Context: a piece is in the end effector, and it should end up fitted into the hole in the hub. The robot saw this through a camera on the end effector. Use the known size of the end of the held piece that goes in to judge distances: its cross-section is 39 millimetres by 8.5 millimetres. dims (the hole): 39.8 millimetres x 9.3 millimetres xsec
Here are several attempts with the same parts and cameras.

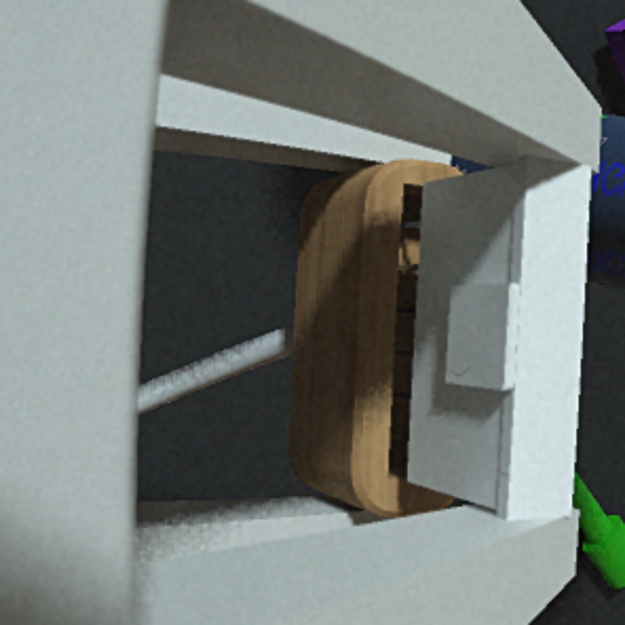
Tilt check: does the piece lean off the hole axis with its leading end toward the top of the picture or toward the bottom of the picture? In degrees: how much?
0°

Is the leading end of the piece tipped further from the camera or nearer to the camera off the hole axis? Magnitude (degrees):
0°

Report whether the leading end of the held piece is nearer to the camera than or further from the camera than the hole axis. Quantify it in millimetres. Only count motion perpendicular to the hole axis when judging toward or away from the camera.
0.0 mm

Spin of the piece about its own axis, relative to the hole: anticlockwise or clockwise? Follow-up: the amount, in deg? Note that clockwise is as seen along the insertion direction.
0°
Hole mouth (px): (425, 332)

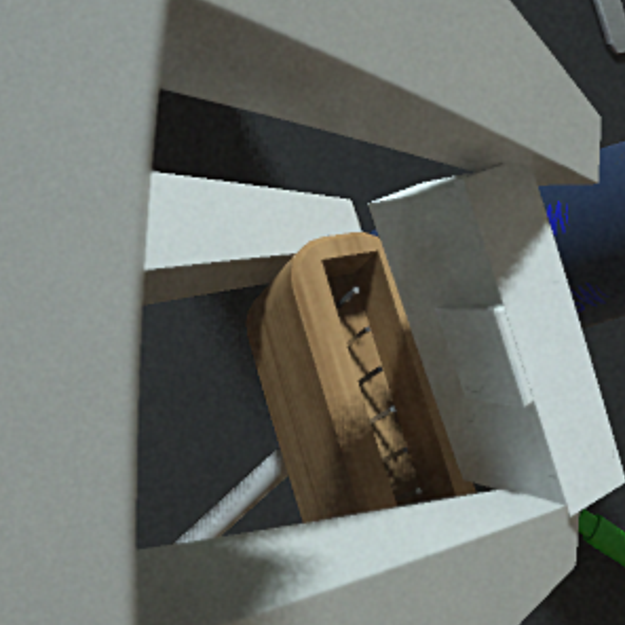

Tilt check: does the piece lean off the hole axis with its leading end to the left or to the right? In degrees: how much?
5° left

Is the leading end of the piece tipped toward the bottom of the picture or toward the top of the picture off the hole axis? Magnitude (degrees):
18° up

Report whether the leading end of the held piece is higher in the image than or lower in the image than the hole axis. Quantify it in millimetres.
4.4 mm higher

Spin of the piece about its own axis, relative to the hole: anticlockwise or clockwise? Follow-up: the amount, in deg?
12° anticlockwise
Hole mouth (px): (390, 386)

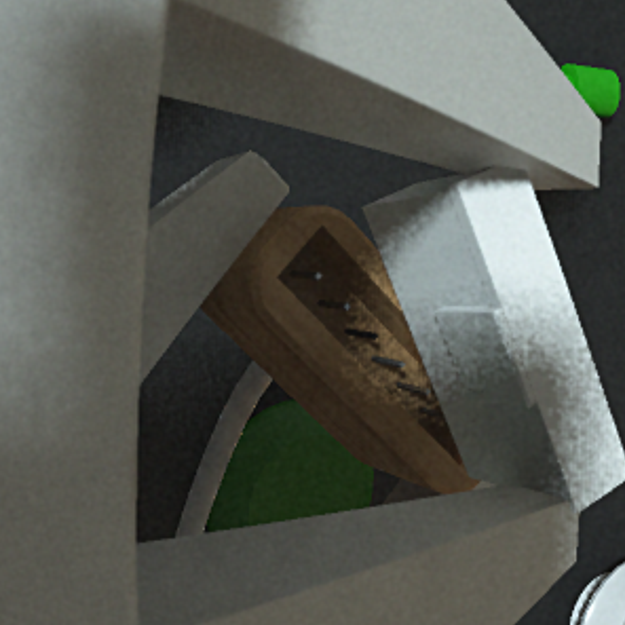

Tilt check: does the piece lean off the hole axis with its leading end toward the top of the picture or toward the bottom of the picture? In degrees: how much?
3° down

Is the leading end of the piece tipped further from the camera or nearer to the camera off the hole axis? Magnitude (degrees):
4° further

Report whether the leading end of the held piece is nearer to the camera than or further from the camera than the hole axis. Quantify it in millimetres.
2.5 mm further

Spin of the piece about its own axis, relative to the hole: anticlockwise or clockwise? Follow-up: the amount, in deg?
23° clockwise
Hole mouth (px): (394, 351)

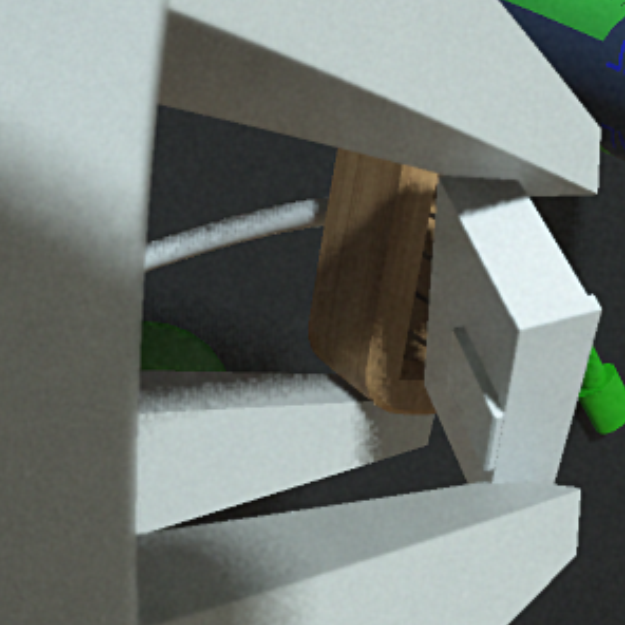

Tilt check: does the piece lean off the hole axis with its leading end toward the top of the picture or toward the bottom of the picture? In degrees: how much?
29° up

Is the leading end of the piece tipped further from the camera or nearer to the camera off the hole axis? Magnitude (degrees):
12° nearer

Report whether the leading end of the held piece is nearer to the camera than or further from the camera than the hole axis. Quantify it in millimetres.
4.8 mm nearer

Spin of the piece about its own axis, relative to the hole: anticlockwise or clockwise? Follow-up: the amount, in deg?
23° anticlockwise
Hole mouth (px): (453, 246)

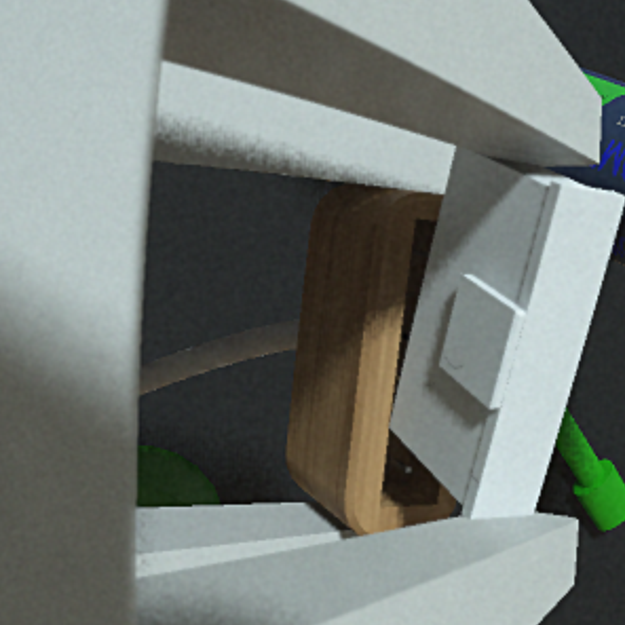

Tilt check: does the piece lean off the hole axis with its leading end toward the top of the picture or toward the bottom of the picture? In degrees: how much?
11° up

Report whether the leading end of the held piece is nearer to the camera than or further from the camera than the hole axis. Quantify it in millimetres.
3.2 mm nearer

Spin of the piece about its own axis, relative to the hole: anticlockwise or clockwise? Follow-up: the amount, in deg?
0°
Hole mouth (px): (426, 367)

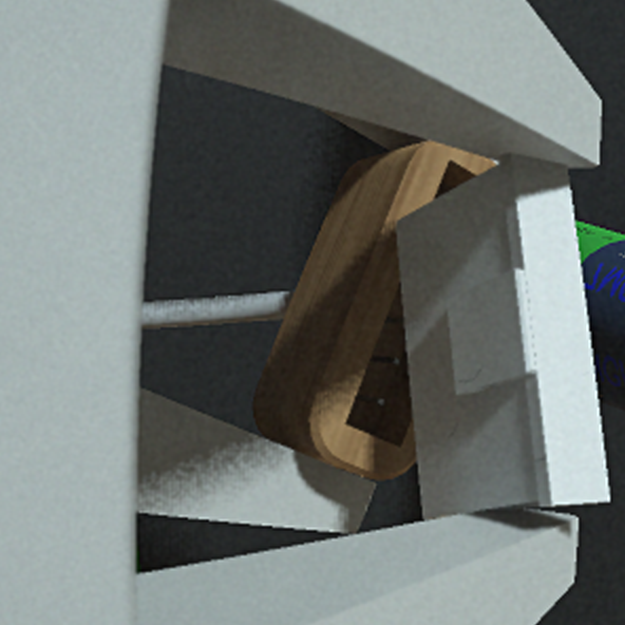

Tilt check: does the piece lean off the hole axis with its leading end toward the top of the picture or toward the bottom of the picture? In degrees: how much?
16° down

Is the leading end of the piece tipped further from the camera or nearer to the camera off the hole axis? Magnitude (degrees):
7° nearer

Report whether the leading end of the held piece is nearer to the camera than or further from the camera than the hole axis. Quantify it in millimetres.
2.7 mm nearer

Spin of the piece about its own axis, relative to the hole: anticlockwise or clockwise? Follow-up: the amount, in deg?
20° anticlockwise
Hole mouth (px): (425, 301)
